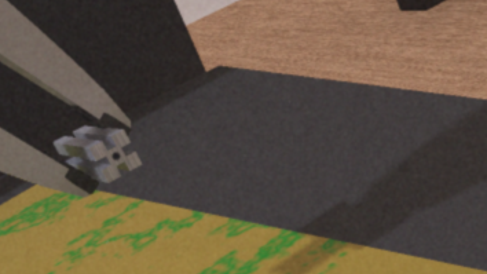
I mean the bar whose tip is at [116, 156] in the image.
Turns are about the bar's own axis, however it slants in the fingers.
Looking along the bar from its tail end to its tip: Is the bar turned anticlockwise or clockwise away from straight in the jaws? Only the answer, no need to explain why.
Anticlockwise
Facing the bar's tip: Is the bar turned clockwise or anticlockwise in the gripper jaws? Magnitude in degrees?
Clockwise, 30°
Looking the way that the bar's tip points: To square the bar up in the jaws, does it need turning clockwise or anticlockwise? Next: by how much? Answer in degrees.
Clockwise, 30°
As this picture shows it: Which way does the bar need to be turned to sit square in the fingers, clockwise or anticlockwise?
Anticlockwise
